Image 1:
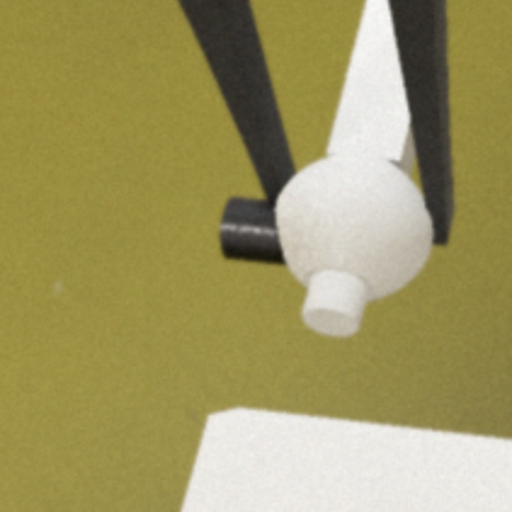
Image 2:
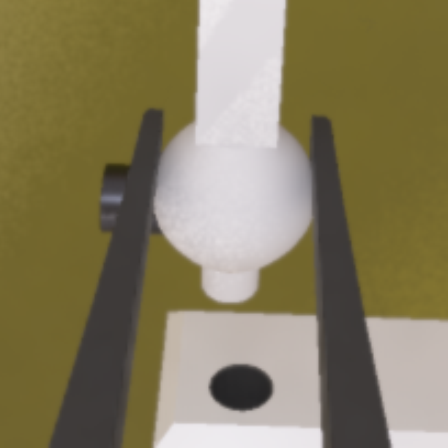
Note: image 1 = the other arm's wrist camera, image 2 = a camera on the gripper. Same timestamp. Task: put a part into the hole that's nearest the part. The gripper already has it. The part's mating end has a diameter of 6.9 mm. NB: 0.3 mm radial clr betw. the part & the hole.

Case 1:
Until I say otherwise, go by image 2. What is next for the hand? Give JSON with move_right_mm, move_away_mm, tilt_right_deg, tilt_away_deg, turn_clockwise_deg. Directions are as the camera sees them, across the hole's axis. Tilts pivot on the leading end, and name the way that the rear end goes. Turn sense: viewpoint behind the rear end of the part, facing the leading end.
{"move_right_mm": 2.0, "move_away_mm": 0.1, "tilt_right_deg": 0, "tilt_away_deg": 0, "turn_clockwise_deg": 0}
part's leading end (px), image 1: (330, 322)
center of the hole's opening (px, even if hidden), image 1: (319, 441)
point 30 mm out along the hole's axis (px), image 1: (371, 223)
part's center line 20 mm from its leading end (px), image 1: (364, 186)
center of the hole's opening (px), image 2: (241, 386)
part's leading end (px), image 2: (229, 284)
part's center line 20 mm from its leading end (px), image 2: (236, 142)
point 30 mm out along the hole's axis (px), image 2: (251, 183)
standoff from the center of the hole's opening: 15 mm
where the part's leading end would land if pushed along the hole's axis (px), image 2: (225, 386)
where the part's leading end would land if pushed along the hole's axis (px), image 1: (301, 439)
